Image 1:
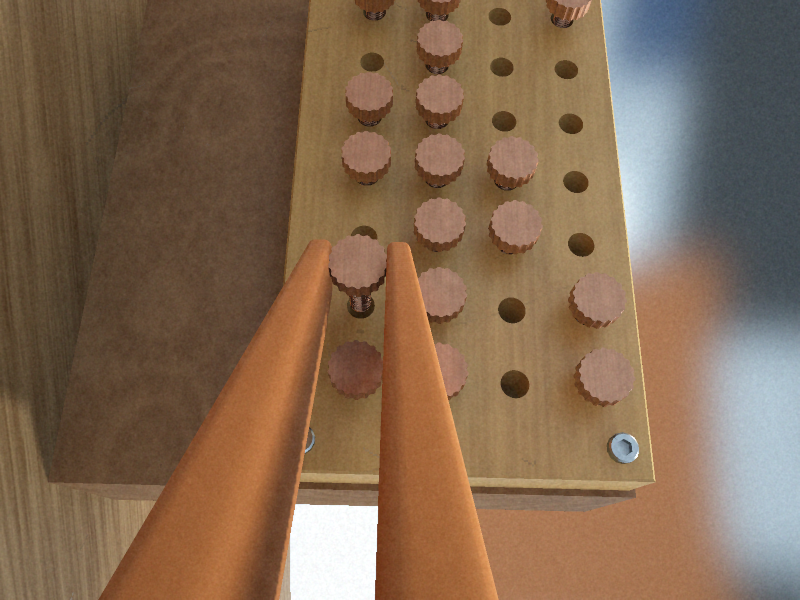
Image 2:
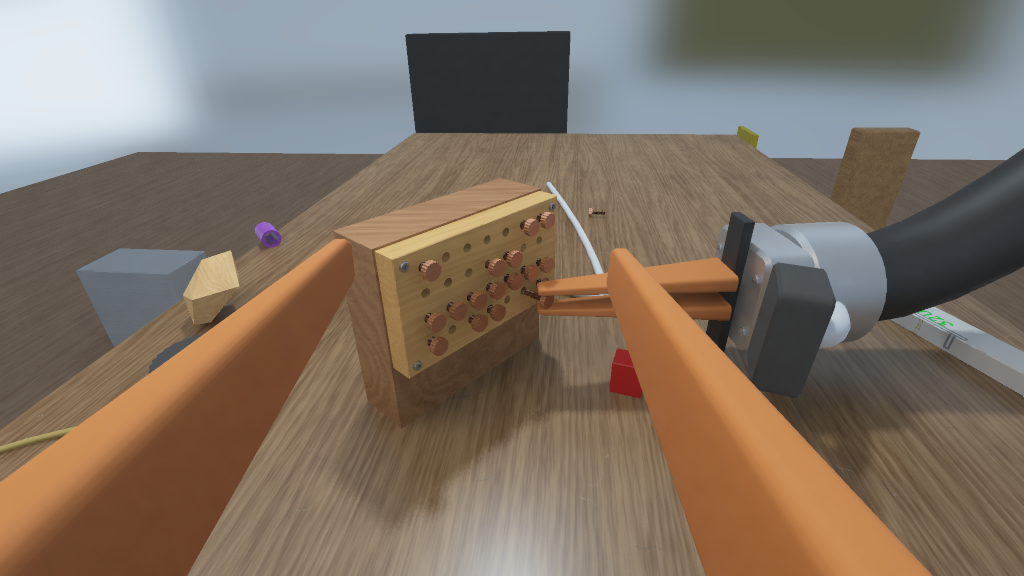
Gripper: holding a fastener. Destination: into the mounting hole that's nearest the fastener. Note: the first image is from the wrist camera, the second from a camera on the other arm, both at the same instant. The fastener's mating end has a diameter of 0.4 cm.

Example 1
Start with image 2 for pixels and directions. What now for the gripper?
It's lined up and straight, so guide it straight in.
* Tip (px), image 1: (360, 302)
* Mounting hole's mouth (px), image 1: (360, 305)
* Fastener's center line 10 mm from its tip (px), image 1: (359, 281)
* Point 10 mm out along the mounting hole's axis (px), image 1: (359, 284)
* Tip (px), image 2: (525, 291)
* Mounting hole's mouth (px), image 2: (523, 290)
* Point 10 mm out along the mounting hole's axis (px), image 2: (536, 296)
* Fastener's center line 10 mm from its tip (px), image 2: (538, 296)
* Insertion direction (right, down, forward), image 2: [-0.73, -0.32, 0.61]
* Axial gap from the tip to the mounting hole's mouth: 1.6 mm
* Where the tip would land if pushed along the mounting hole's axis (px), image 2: (523, 290)
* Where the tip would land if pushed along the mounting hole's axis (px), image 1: (360, 305)
